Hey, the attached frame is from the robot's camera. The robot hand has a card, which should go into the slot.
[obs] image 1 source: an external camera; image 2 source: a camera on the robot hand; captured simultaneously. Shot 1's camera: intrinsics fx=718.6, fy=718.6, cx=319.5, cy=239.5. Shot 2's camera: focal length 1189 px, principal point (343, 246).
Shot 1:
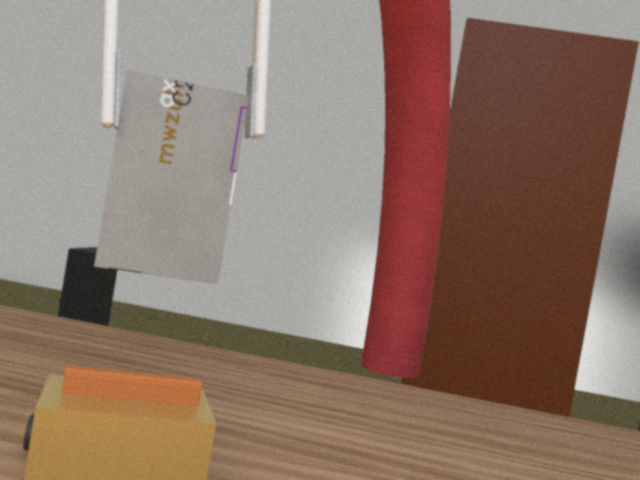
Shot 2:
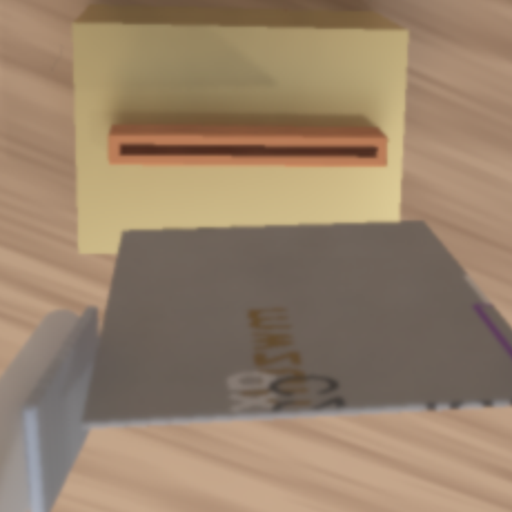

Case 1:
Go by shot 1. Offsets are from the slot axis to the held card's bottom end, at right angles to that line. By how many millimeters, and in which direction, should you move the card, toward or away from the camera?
4.5 mm away from the camera
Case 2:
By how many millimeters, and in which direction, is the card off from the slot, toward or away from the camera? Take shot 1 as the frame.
4.5 mm toward the camera
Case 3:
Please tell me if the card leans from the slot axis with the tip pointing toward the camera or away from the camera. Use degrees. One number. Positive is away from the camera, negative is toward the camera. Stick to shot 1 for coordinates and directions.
-1.3
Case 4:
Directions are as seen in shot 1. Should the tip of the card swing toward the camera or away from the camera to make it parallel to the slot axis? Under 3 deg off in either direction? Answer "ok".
ok
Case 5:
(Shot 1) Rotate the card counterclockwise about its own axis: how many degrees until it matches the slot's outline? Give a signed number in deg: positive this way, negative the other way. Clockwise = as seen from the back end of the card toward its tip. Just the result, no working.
-2.0
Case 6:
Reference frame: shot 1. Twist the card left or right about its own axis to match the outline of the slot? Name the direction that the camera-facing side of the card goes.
Left
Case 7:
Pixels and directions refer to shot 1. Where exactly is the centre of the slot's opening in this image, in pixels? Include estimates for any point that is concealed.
(135, 374)
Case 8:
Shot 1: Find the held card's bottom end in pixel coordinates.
(157, 275)
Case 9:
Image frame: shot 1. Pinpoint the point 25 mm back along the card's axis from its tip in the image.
(166, 219)
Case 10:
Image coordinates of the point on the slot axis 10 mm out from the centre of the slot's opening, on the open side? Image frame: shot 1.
(139, 352)
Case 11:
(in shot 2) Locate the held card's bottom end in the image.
(275, 227)
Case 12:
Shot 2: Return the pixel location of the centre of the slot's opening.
(250, 150)
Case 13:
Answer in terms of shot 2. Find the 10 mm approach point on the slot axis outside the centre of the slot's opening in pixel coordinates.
(252, 160)
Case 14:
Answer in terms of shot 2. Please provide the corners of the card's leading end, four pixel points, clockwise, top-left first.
(130, 229), (415, 220), (415, 224), (130, 234)
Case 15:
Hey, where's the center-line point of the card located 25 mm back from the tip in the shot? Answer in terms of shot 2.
(286, 264)
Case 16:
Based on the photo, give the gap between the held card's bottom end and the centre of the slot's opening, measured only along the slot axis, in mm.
46.0
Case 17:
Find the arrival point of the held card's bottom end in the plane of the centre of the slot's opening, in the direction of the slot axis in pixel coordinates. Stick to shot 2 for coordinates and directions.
(260, 172)
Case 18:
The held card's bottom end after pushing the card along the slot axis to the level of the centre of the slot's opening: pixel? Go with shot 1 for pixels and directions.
(140, 377)
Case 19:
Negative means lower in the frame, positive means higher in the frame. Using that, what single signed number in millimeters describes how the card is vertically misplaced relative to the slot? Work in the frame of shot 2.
-4.7 mm
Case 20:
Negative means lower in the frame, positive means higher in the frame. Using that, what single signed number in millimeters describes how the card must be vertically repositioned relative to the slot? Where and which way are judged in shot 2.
+4.7 mm
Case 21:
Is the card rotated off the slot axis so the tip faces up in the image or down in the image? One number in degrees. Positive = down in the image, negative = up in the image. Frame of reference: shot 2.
1.3
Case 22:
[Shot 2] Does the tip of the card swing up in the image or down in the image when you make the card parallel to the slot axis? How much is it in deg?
1.3 deg up
